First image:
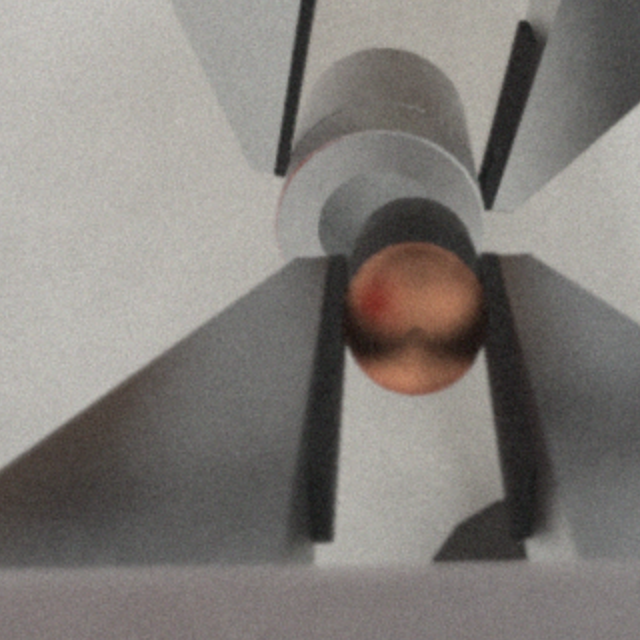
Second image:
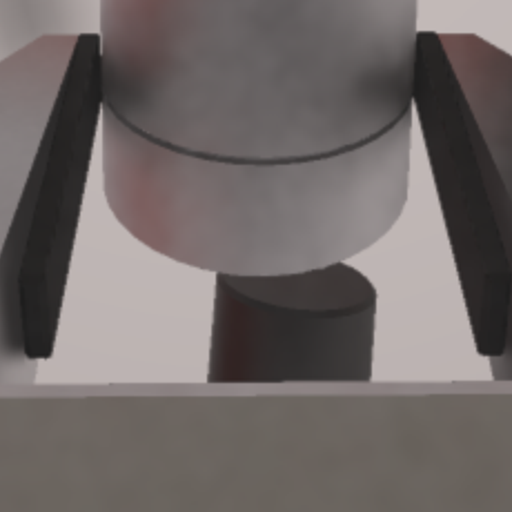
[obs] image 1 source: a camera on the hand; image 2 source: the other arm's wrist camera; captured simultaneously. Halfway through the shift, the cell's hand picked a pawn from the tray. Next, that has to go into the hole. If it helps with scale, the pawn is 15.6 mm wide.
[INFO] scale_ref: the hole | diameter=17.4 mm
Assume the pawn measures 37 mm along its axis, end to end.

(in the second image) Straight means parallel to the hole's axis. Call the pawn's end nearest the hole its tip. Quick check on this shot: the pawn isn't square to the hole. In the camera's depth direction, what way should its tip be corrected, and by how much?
Toward the camera, 19°
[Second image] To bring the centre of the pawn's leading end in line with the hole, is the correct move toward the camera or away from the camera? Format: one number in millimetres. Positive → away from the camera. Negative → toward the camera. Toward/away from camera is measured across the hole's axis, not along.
1.9
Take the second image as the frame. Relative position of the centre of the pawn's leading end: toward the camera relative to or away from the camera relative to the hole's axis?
Toward
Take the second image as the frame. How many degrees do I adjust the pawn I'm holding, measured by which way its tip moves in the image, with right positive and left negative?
-4°
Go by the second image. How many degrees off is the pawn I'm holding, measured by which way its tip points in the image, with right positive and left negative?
4°
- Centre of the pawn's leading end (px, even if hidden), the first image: x=413, y=257
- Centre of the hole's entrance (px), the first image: x=380, y=229
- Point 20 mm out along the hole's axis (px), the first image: x=378, y=311
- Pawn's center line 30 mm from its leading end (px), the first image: x=414, y=317
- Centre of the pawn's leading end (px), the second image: x=296, y=278
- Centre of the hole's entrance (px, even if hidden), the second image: x=255, y=173
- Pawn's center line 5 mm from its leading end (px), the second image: x=292, y=332
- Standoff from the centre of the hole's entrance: 9.8 mm
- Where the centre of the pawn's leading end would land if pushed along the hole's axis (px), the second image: x=299, y=187
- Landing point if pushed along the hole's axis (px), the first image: x=412, y=221
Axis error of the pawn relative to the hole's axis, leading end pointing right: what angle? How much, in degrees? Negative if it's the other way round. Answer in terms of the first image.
1
